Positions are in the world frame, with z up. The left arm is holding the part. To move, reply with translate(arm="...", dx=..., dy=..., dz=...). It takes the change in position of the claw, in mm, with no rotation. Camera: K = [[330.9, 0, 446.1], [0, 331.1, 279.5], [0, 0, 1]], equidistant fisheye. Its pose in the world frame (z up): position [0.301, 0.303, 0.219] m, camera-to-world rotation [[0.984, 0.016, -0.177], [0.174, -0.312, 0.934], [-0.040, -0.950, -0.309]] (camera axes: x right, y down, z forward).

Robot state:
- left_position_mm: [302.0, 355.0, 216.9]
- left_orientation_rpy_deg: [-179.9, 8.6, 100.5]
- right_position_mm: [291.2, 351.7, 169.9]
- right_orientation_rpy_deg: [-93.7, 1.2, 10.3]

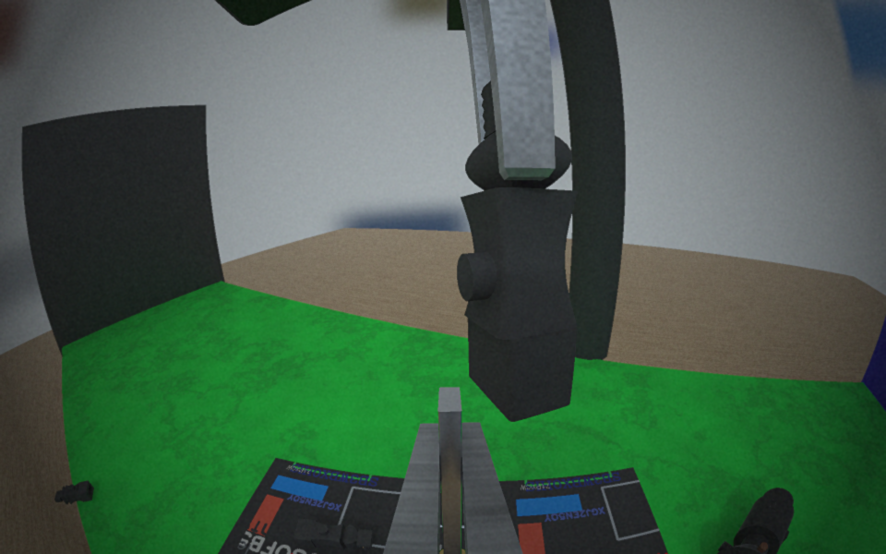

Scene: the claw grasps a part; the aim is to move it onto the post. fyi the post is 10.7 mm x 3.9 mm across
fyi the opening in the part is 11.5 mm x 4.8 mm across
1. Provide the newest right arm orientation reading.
[-93.7, 1.2, 10.3]

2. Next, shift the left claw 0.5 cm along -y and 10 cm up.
translate(arm="left", dx=0.0, dy=-5.0, dz=100.0)

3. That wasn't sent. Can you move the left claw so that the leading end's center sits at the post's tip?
translate(arm="left", dx=-11.6, dy=-1.3, dz=-1.6)
